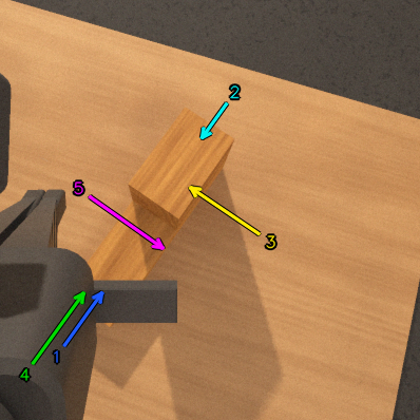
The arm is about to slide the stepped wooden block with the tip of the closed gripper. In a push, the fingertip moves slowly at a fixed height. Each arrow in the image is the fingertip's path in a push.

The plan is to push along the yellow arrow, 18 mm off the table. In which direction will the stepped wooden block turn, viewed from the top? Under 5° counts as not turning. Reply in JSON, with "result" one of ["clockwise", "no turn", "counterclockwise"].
{"result": "counterclockwise"}
